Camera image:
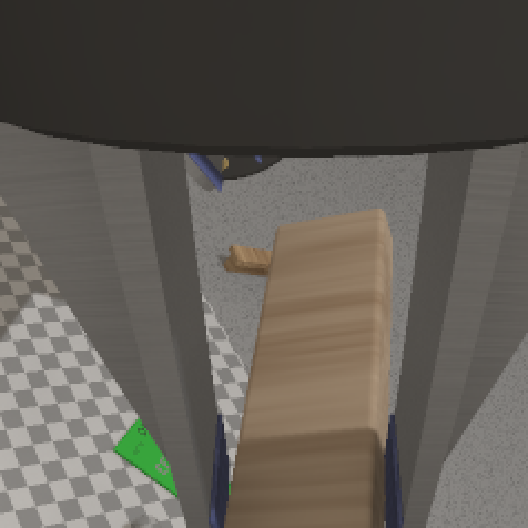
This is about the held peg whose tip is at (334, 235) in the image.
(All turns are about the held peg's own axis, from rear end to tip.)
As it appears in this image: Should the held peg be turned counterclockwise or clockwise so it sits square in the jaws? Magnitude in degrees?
clockwise, 17°

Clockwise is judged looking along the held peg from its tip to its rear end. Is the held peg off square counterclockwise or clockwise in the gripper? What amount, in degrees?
clockwise, 17°

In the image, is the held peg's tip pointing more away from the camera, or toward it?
away
